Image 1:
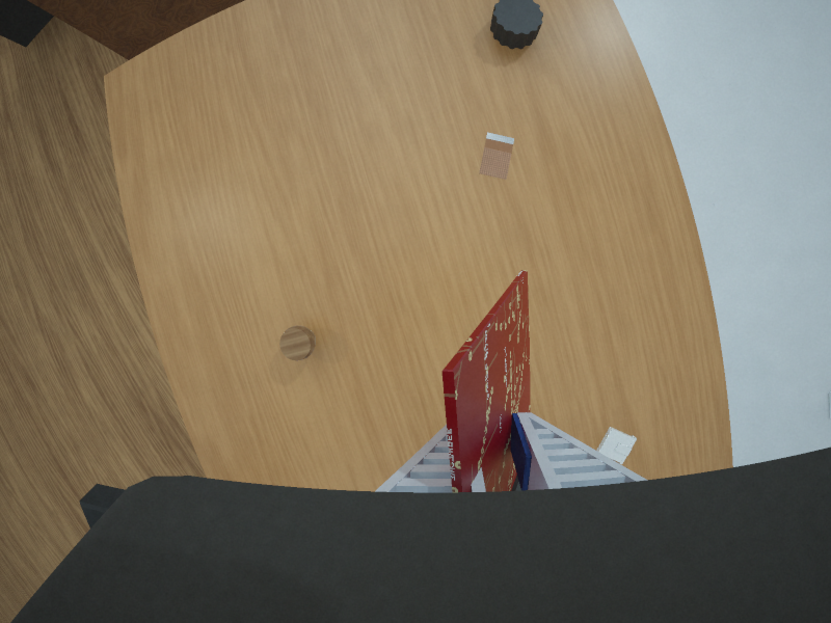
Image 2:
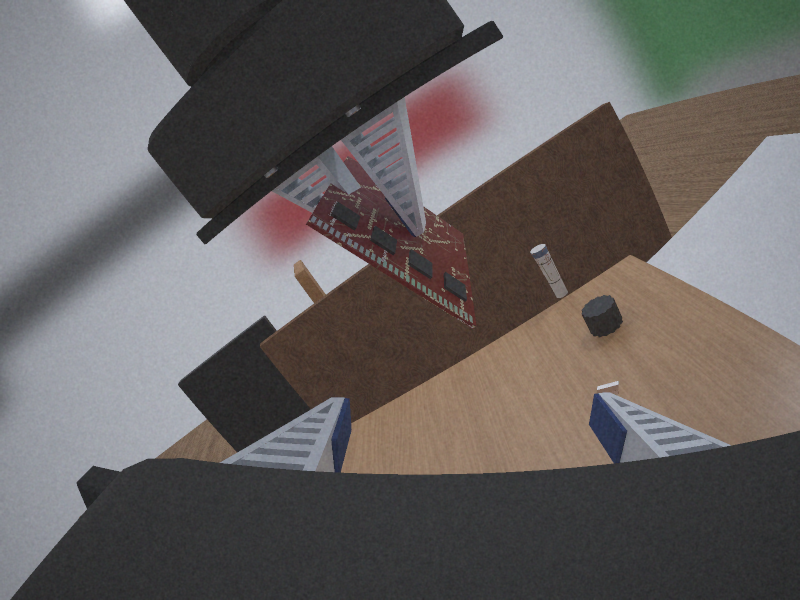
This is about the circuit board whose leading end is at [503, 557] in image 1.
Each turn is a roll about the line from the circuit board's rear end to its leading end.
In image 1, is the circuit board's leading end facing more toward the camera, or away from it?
away

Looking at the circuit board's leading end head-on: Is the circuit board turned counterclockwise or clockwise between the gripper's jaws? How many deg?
counterclockwise, 20°

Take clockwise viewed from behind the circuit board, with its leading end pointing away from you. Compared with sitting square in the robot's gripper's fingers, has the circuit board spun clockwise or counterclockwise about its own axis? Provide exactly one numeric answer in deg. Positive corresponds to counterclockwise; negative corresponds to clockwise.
-20
